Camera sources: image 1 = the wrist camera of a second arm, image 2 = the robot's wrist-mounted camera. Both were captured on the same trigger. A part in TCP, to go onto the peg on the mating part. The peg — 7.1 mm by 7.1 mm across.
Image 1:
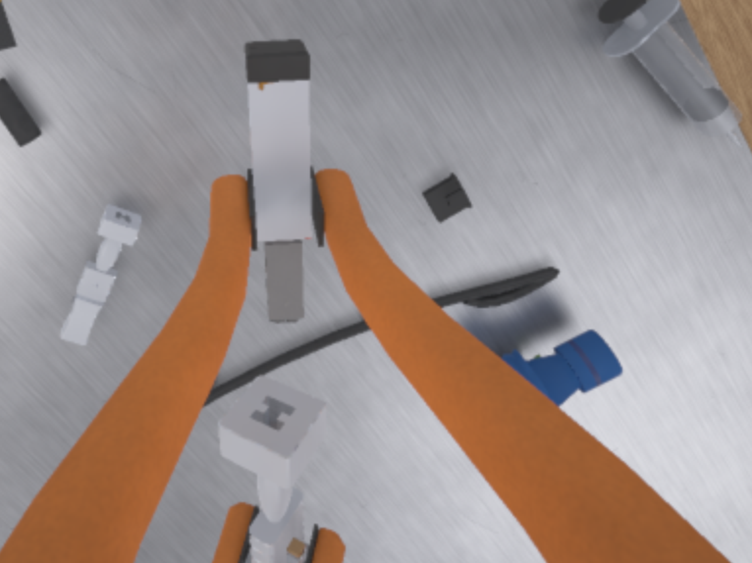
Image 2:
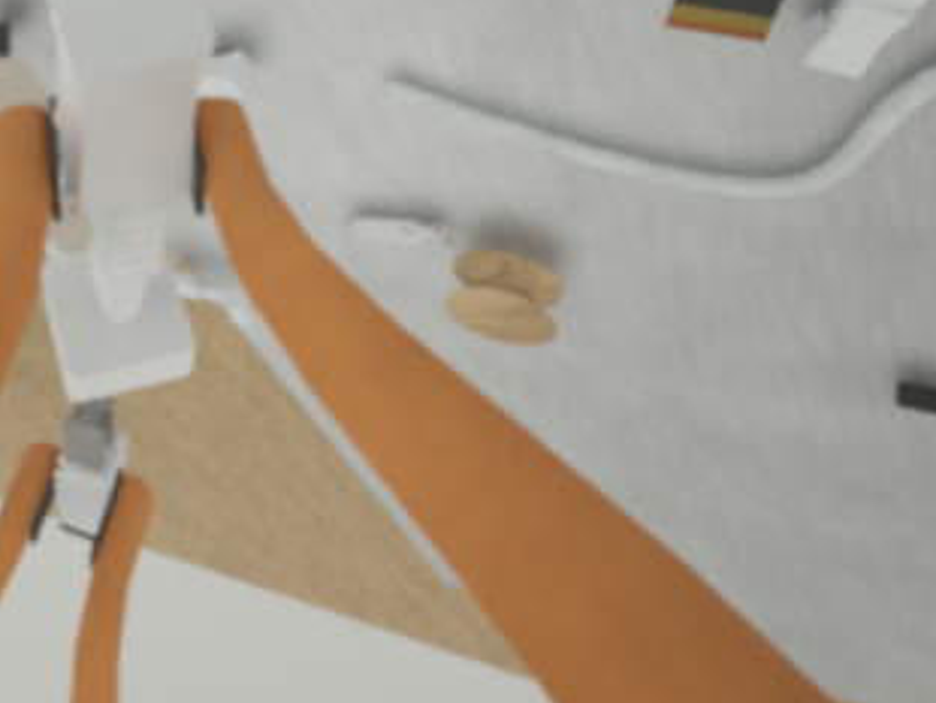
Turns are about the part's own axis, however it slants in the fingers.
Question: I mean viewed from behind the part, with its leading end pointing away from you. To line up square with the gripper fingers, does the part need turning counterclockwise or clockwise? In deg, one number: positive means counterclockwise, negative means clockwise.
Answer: -12
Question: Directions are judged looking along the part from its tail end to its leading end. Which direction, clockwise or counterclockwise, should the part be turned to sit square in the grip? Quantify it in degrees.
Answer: clockwise, 12 deg
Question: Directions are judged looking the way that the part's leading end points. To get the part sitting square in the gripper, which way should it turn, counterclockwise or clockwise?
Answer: clockwise
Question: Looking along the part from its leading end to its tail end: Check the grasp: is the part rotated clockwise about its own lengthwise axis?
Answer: yes
